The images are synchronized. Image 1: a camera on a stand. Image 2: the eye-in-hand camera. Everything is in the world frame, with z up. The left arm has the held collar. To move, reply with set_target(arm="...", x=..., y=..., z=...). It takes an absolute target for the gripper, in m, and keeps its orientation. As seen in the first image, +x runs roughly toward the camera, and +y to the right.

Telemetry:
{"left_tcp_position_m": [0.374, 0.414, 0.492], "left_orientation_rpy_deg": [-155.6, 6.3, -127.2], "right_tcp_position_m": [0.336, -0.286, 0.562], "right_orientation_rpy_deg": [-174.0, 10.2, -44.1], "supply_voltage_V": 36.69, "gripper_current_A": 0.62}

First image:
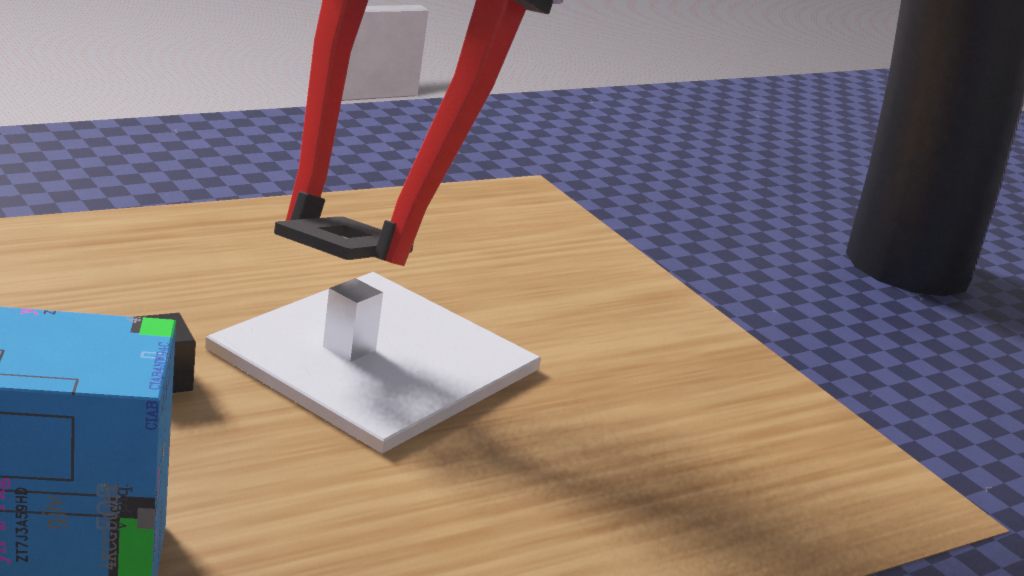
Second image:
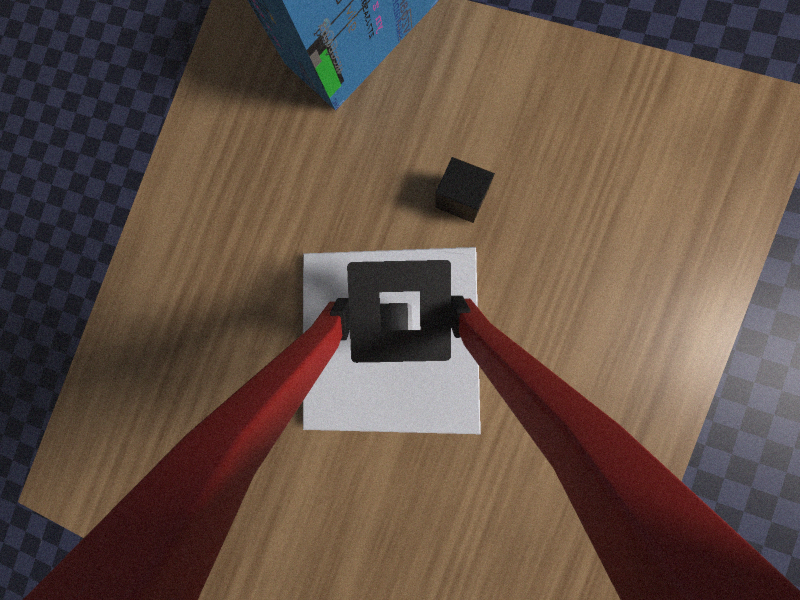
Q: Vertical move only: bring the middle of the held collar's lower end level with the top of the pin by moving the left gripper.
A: set_target(arm="left", x=0.374, y=0.414, z=0.472)

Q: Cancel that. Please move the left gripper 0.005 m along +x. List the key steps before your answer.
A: Now at [0.374, 0.414, 0.492]
Move by [0.005, 0.000, 0.000]
x: 0.374 + 0.005 = 0.379
y: 0.414 + 0.000 = 0.414
z: 0.492 + 0.000 = 0.492
Answer: set_target(arm="left", x=0.379, y=0.414, z=0.492)
